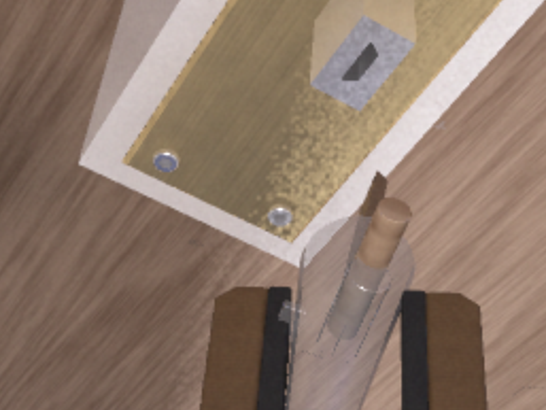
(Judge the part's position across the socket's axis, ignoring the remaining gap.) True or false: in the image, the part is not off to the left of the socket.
True
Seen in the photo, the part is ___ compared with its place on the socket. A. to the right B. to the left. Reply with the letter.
A
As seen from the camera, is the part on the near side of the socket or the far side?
far
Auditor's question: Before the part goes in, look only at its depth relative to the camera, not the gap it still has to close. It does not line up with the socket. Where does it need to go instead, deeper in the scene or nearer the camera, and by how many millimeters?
Nearer the camera, 4.7 mm
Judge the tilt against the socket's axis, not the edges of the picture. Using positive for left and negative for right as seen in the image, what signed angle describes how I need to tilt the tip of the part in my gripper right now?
9°
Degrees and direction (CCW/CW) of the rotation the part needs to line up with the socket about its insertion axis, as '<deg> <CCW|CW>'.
17 CW
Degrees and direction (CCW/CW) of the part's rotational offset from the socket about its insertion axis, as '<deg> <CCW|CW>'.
17 CCW
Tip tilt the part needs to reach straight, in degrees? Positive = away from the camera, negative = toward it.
-2°
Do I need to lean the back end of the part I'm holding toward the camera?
No.
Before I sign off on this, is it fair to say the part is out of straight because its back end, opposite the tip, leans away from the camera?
No
